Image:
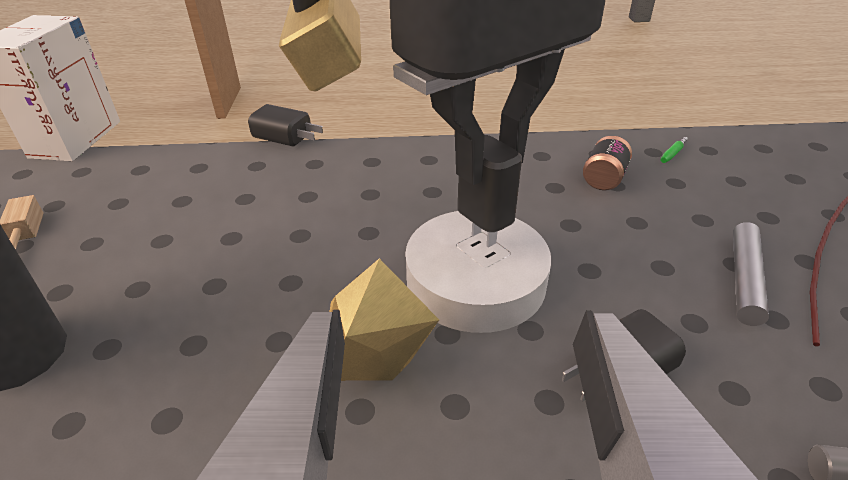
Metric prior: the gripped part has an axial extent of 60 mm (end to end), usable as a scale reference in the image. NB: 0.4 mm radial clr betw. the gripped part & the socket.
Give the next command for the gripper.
It's lined up and straight, so slide it straight in.
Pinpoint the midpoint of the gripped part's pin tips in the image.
(483,239)
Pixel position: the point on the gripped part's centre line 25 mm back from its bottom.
(486,204)
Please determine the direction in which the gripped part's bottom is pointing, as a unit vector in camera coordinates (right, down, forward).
[0.01, 0.77, 0.63]
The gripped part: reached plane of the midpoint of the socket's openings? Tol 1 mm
no
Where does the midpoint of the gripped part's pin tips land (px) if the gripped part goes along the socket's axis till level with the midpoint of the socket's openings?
(483,249)
